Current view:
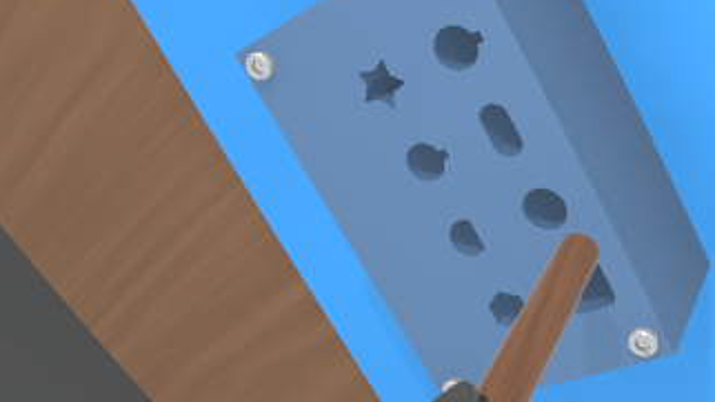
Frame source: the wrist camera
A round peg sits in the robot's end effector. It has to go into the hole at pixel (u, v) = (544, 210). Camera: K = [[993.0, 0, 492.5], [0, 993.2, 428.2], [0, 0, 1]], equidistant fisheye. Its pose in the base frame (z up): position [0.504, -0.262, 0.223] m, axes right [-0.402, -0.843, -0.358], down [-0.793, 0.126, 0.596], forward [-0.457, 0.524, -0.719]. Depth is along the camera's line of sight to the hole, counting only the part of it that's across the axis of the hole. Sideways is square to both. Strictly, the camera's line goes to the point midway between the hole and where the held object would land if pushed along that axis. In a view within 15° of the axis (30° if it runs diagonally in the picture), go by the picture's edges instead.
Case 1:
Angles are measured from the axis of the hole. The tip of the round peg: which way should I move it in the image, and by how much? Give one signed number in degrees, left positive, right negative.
-2°
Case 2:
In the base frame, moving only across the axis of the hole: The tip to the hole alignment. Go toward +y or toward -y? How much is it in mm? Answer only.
+y, 9.6 mm
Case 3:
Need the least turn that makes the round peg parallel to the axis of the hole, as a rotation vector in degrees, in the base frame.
[-2, 1, 0]
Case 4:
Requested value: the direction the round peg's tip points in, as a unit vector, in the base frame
[0.02, 0.04, -1.00]
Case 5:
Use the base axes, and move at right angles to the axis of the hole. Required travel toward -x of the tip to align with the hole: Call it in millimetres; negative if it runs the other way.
-6.6
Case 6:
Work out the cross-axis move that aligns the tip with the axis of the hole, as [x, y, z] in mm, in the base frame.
[6.6, 9.6, 0.0]
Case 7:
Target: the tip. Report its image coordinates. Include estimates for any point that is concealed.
[579, 250]
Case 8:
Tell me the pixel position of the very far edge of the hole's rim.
[533, 226]
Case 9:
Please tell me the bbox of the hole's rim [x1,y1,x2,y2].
[522, 190, 565, 231]
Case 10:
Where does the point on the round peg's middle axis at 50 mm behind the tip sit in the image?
[506, 389]
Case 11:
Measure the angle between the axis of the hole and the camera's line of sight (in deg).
32°
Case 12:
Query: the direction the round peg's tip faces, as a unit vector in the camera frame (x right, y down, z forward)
[0.32, -0.61, 0.73]
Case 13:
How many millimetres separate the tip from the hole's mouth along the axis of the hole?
11.0 mm
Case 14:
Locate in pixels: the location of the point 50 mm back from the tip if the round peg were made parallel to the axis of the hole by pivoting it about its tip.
[493, 386]
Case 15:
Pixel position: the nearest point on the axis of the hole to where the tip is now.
[527, 232]
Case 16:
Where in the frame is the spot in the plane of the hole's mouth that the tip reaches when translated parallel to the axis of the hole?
[594, 227]
